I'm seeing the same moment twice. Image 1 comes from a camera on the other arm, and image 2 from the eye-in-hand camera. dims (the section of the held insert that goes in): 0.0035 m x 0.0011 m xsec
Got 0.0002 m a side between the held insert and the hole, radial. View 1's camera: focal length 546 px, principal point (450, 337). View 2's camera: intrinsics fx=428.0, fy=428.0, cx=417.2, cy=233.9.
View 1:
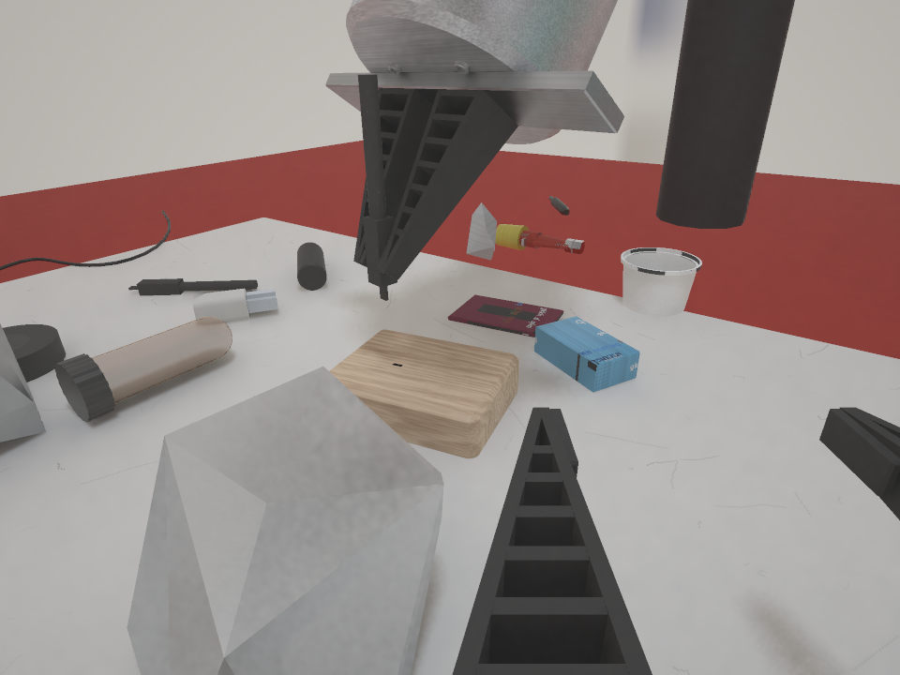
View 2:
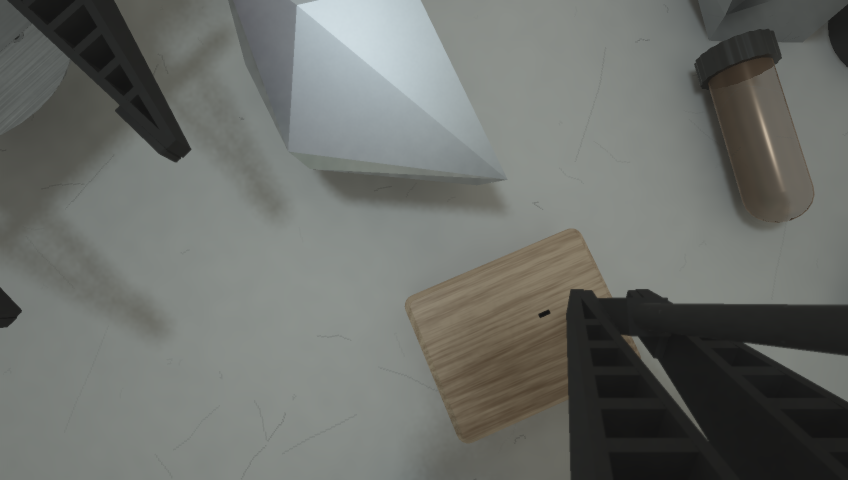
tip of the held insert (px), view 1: (384, 299)
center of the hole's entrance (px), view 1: (397, 364)
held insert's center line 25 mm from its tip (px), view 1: (379, 232)
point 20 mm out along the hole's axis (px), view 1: (394, 317)
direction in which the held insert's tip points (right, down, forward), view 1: [0.02, 0.89, 0.45]
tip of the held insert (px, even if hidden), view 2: (588, 312)
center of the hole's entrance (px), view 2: (544, 313)
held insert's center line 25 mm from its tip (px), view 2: (635, 315)
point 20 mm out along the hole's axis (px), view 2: (565, 315)
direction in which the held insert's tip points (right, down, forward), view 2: [0.00, 0.15, 0.99]
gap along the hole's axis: 26.3 mm
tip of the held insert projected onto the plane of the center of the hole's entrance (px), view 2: (556, 310)
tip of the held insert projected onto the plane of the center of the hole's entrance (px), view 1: (389, 362)
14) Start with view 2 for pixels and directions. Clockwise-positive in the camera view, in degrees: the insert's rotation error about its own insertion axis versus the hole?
23°
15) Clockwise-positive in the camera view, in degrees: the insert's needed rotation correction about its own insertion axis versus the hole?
-23°
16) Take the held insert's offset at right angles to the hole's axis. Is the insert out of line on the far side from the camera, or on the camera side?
On the far side from the camera, 3.8 mm.
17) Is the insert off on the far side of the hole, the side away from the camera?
Yes
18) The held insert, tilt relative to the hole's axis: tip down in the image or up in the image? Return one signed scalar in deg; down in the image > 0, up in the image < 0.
0
